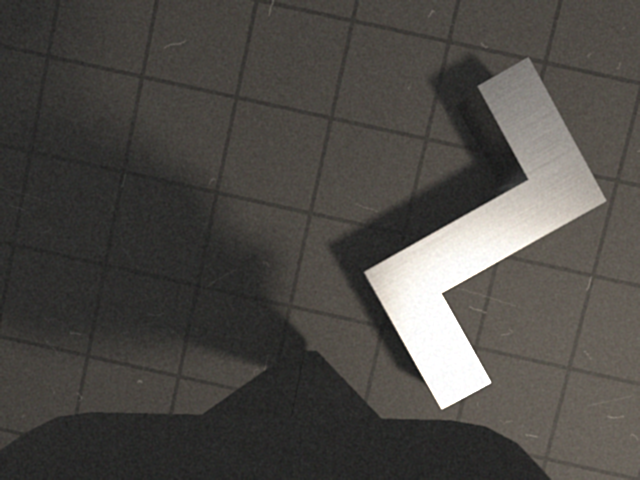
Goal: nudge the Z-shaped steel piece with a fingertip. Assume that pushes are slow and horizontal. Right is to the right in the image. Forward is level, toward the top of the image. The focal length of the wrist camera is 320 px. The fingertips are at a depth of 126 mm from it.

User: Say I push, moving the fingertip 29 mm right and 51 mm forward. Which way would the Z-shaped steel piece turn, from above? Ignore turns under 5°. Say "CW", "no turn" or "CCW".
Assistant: CW

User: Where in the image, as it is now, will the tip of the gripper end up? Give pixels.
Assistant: (379, 235)

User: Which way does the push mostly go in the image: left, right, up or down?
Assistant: up

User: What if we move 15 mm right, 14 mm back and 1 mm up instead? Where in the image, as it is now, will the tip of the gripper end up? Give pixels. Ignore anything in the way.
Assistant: (341, 401)

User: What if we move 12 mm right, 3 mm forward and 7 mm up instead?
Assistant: (336, 365)

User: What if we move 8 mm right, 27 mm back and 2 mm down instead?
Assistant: (325, 431)
